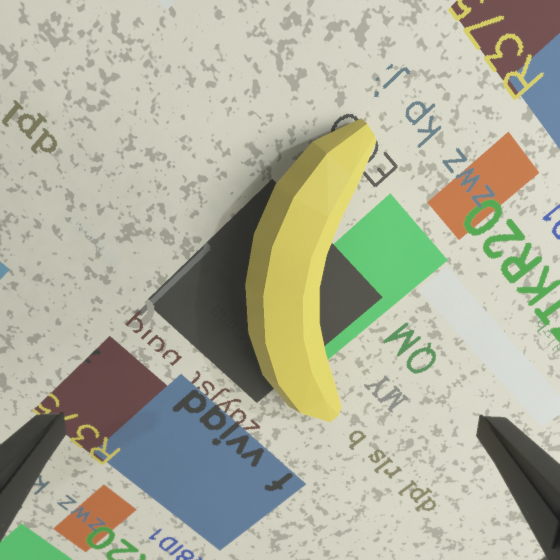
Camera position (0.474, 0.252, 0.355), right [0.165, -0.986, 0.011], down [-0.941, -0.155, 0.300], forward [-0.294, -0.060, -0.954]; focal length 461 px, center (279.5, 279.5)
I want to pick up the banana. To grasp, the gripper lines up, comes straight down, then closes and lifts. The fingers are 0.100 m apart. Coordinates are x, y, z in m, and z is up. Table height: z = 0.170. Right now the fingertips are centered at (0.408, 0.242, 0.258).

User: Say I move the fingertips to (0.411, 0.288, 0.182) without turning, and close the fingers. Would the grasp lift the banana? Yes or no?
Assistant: No

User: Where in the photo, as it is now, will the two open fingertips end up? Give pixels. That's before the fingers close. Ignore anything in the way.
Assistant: (30, 283) and (286, 285)

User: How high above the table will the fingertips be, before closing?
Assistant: 0.012 m
